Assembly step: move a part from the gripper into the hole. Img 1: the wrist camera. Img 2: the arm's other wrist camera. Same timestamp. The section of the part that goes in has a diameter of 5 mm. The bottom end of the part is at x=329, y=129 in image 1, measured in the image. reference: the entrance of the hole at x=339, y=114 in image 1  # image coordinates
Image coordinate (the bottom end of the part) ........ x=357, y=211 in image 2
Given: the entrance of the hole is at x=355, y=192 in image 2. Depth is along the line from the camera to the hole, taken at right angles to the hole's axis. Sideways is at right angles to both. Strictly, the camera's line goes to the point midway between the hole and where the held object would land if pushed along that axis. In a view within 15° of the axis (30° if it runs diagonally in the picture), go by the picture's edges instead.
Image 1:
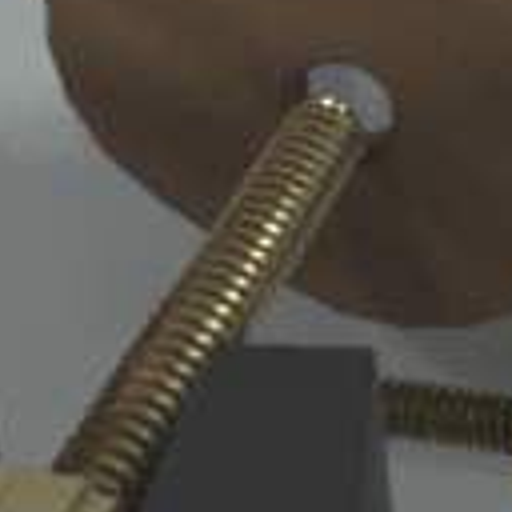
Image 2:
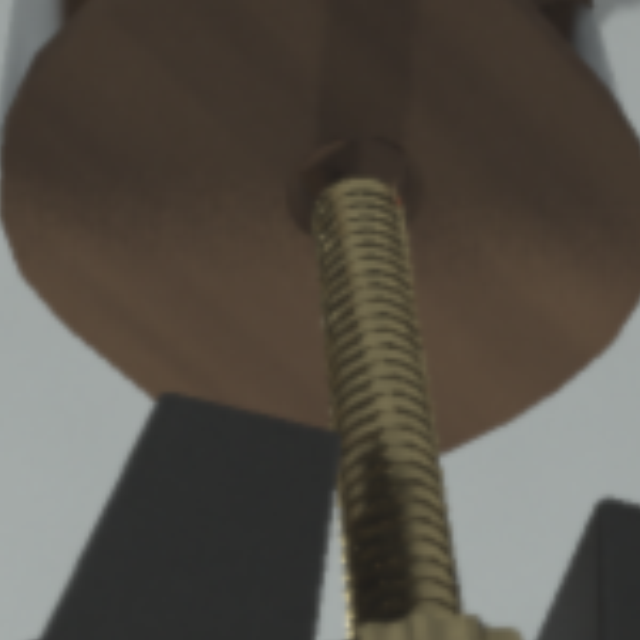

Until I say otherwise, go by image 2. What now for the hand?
It's lined up and straight, so slide it straight in.
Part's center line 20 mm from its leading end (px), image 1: x=189, y=346
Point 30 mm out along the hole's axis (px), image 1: x=111, y=443
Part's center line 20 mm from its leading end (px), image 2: x=387, y=466
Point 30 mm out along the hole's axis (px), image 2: x=398, y=618
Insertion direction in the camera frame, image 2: [-0.16, -0.48, 0.86]
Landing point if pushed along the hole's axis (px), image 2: x=356, y=191
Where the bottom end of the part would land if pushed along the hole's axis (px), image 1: x=339, y=114
